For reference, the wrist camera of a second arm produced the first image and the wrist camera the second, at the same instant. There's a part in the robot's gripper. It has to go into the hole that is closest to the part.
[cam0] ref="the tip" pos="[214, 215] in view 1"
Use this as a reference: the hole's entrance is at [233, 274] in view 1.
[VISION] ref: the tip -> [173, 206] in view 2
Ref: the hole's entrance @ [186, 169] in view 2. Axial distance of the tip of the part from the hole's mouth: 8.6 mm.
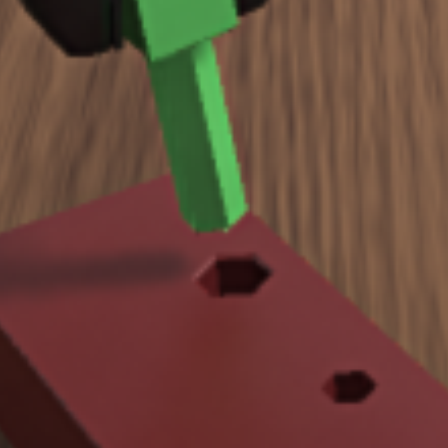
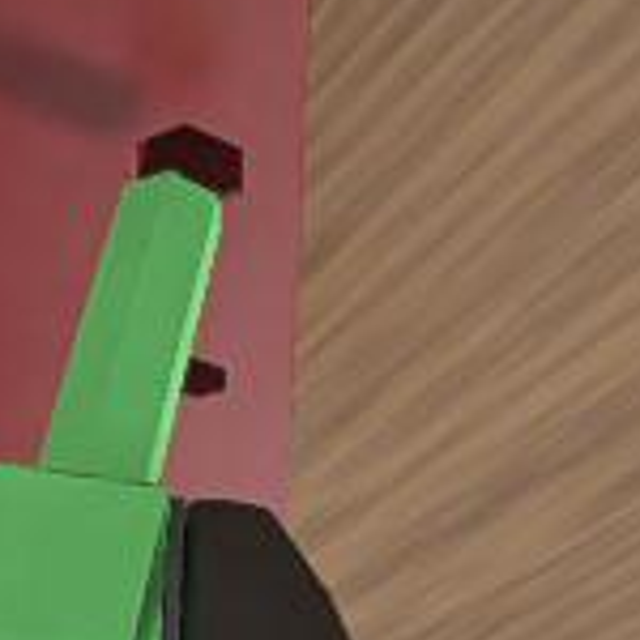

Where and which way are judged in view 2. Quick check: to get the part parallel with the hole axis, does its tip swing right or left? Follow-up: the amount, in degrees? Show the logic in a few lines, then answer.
Tip at [173, 206]
30 mm back along its center line: [95, 487]
If it were straight, that would be at [136, 491]
The difference has a component of 41.5 px left
At about 13.04 px/mm, that's 41.5 / 13.04 = 3.2 mm
Its rear end leans asin(3.2 / 30) = 6° that way, so its tip points right
=> Left, 6°
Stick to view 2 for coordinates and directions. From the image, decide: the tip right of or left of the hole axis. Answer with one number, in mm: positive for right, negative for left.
-0.8
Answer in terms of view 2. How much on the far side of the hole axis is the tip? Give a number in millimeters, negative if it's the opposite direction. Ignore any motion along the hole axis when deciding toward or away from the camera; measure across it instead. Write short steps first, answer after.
View 2: tip at [173, 206], hole at [186, 169]
View 1: tip at [214, 215], hole at [233, 274]
Let g be the gap along the axis, d the offset away from view 2's camera, and s the offset to the right in view 2
s ≈ -0.8 mm
In view 2 it looks 3.4 mm out along the axis: 0.71 g + 0.71 d = 3.4
In view 1 it looks 9.0 mm out along the axis: 0.82 g - 0.54 d + 0.18 s = 9.0
Solving: g = 8.6 mm, d = -3.8 mm
=> -3.8
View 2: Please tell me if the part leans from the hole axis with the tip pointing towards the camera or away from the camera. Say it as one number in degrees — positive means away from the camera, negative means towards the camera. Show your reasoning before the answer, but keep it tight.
Tip at [173, 206]
30 mm back along its center line: [95, 487]
If it were straight, that would be at [136, 491]
The difference has a component of 2.9 px away from the camera
At about 6.88 px/mm, that's 2.9 / 6.88 = 0.4 mm
Its rear end leans asin(0.4 / 30) = 1° that way, so its tip points towards the camera
=> -1
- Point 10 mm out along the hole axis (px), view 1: [228, 218]
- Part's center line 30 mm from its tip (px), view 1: [177, 45]
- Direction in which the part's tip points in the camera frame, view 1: [0.09, 0.86, 0.51]
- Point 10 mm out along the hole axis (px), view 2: [176, 247]
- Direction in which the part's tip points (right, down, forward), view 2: [0.17, -0.87, 0.46]
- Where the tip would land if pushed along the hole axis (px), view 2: [182, 140]
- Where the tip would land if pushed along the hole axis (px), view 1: [219, 263]
